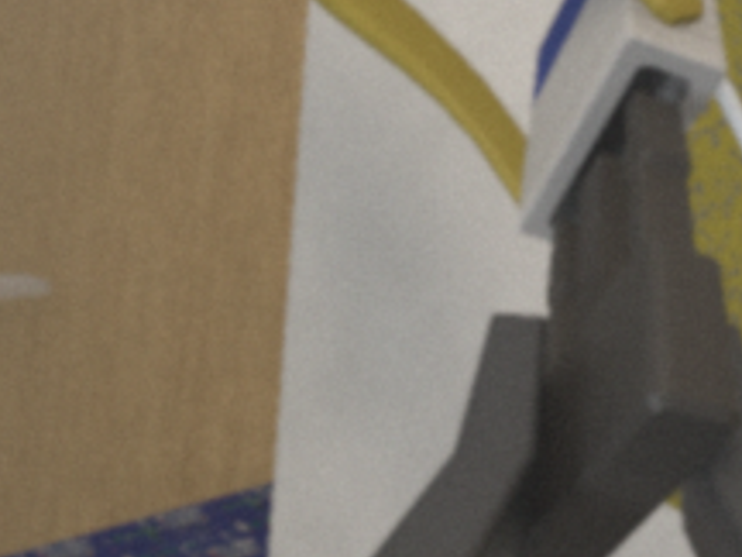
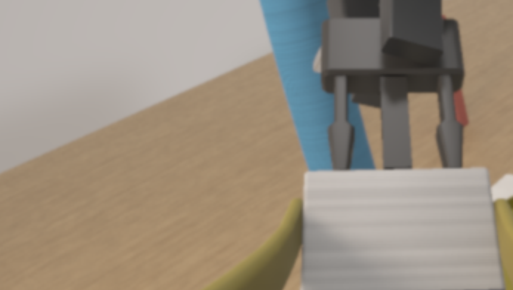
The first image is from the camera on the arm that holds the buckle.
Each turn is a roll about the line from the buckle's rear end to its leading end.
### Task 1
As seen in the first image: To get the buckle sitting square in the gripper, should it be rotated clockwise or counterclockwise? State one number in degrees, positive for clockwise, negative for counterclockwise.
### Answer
-21.0

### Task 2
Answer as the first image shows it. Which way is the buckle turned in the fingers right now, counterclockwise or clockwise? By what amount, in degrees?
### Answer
Clockwise, 21.0°

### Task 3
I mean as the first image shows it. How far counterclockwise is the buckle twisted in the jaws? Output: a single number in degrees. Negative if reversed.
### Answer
-21.0

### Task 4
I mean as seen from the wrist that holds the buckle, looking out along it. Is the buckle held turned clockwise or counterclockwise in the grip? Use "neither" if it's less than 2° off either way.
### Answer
Clockwise
